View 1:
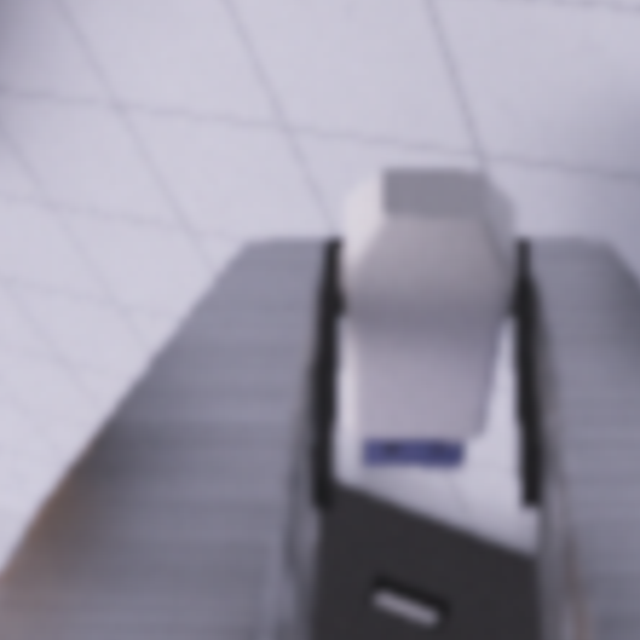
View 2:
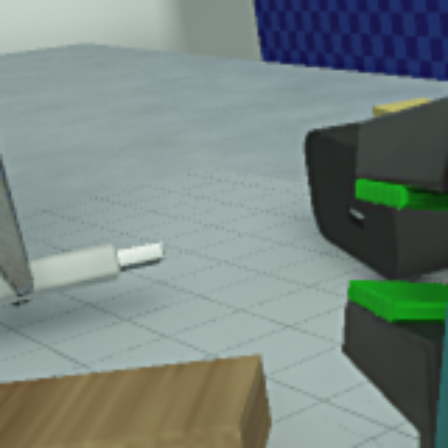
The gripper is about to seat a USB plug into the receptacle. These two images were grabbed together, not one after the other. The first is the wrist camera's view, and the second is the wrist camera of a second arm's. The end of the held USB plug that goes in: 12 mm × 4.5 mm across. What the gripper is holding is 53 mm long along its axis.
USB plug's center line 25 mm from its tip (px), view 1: (421, 348)
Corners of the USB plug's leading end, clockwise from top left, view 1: (361, 432), (464, 435), (464, 470), (360, 467)
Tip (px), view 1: (412, 451)

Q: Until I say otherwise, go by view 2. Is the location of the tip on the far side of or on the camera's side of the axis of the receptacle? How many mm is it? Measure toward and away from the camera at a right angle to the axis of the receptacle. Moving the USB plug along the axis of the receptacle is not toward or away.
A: 1.2 mm to the camera's side
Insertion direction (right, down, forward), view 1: [-0.04, 0.53, 0.85]
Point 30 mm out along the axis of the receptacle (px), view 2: (257, 237)
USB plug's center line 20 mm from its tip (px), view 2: (85, 268)
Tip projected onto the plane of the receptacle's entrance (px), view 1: (399, 609)
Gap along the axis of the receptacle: 57.5 mm
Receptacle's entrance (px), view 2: (355, 217)
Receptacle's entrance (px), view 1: (408, 601)

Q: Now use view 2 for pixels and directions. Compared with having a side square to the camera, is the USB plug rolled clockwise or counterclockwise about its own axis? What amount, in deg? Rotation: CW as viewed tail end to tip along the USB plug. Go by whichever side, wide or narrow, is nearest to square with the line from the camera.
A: Hard to tell from this view: somewhere between 2° counterclockwise and 33° counterclockwise. A closer look or another angle would help.

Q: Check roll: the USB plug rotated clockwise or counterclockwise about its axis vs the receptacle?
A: Counterclockwise
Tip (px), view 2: (160, 252)
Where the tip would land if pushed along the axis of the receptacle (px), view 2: (355, 212)
